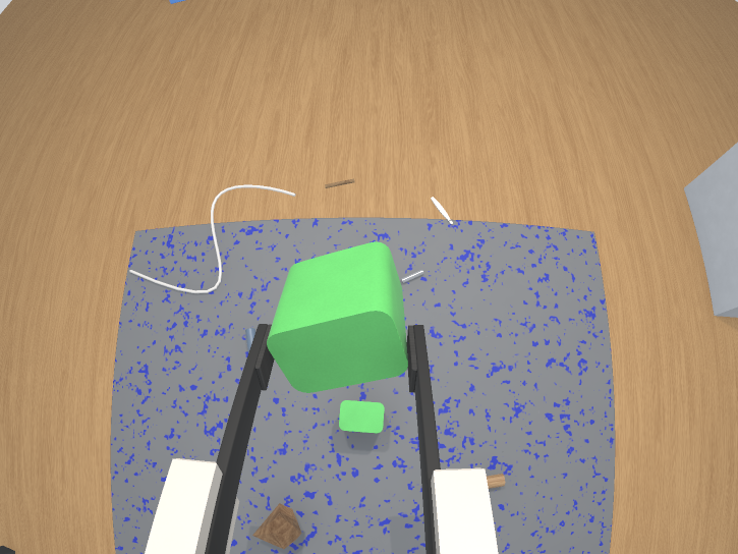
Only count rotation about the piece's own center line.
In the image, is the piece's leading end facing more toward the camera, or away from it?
away
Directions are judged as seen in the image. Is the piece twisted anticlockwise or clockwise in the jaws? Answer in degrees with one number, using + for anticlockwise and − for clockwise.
+17
